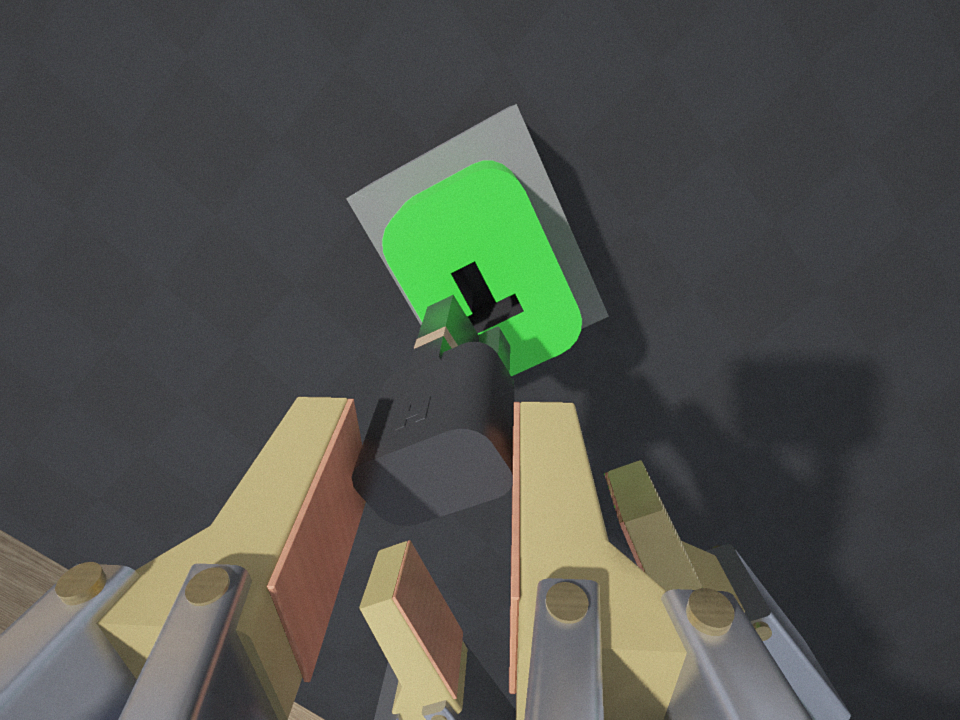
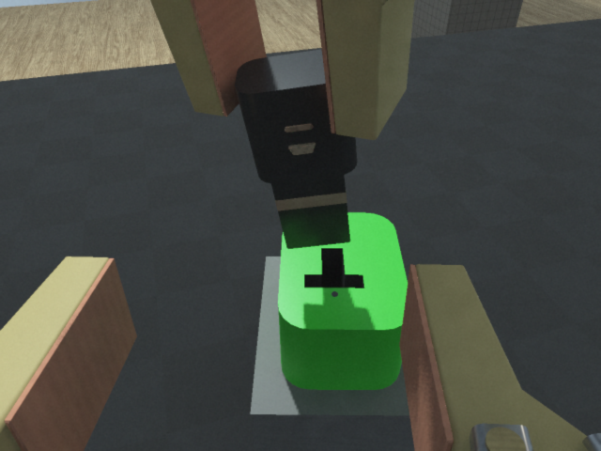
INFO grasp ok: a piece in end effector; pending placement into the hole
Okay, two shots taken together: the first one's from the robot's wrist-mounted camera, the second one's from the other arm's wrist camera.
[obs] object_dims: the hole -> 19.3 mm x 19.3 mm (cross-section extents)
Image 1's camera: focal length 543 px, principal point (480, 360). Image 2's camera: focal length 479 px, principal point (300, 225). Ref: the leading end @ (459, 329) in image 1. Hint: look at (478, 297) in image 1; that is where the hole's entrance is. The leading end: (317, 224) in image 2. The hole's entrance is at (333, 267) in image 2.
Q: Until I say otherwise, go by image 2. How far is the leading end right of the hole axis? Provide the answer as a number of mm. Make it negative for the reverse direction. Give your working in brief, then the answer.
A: Leading end at (317, 224), hole at (333, 267)
Gap along the axis ≈ 18.2 mm
Pushed straight in, it lands at (316, 267)
Its miss has a component of 16.4 px left
Scale that way ≈ 3.0 px/mm
Offset = 16.4 / 3.0 = 5.5 mm
Answer: -5.5
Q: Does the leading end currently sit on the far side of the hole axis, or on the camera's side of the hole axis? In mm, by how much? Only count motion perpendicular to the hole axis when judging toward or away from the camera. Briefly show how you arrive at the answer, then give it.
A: Image 2: leading end at (317, 224), hole at (333, 267)
Image 1: leading end at (459, 329), hole at (478, 297)
Let g be the gap along the axis, d the offset away from image 2's camera, and s the offset to the right in image 2
s ≈ -5.5 mm
In image 2 it looks 12.8 mm out along the axis: 0.73 g + 0.69 d + 0.02 s = 12.8
In image 1 it looks 7.8 mm out along the axis: 0.3 g - 0.88 d - 0.37 s = 7.8
Solving: g = 18.1 mm, d = -0.4 mm
Answer: Camera's side, 0.4 mm
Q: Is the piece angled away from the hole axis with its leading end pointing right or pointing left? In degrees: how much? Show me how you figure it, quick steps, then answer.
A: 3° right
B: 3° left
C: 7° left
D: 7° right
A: Leading end at (317, 224)
50 mm back along its center line: (293, 76)
If it were straight, that would be at (321, 64)
The difference has a component of 27.0 px left
At about 4.14 px/mm, that's 27.0 / 4.14 = 6.5 mm
Its tail end leans asin(6.5 / 50) = 7° that way, so its leading end points right
Answer: D
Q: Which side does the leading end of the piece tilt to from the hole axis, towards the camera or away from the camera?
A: Away
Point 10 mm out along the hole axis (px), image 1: (478, 308)
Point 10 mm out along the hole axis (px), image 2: (334, 244)
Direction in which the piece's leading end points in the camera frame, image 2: [0.14, 0.70, 0.70]
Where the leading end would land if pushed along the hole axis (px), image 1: (461, 306)
